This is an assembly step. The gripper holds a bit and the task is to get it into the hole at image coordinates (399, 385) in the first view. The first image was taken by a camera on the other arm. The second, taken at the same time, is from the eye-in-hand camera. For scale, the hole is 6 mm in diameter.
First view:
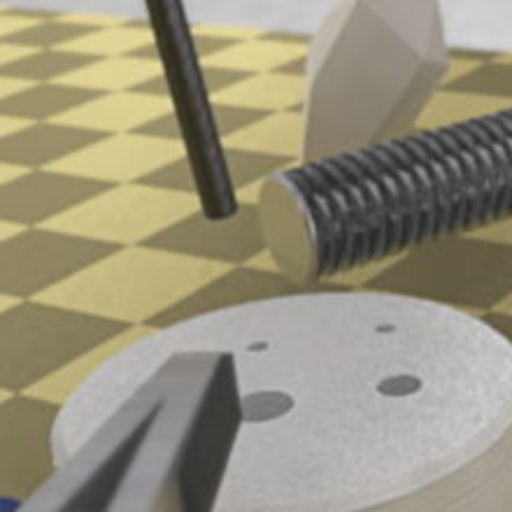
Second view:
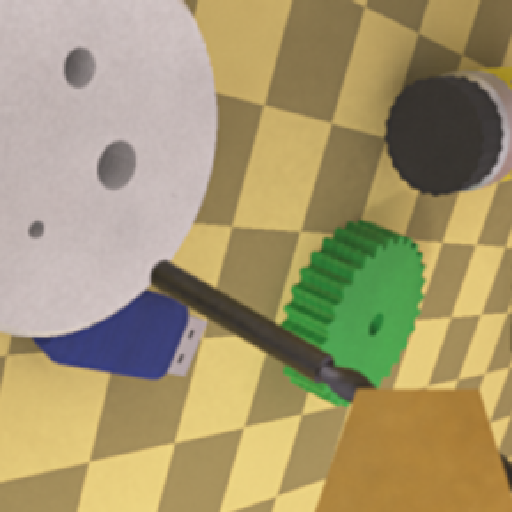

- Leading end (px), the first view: (222,215)
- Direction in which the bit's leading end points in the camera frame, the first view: [0.16, 0.91, 0.38]
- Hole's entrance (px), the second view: (79,68)
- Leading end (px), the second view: (158,272)
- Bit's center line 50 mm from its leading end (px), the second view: (435,435)
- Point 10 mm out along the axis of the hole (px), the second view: (128,87)
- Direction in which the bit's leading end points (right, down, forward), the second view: [-0.83, -0.49, 0.28]
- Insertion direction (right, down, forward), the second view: [-0.83, -0.41, 0.37]
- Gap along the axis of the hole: 21.3 mm
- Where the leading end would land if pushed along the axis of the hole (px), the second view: (59,224)
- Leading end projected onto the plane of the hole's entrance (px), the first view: (244,361)

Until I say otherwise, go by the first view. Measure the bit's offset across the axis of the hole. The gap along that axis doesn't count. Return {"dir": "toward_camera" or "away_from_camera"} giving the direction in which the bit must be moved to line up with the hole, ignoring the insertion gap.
{"dir": "toward_camera"}

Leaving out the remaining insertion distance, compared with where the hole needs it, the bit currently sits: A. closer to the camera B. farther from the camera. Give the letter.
B

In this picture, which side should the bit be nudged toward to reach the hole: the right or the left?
It should be nudged toward the right.

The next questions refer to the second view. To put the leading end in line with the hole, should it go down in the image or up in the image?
Up

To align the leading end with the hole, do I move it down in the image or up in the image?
Up
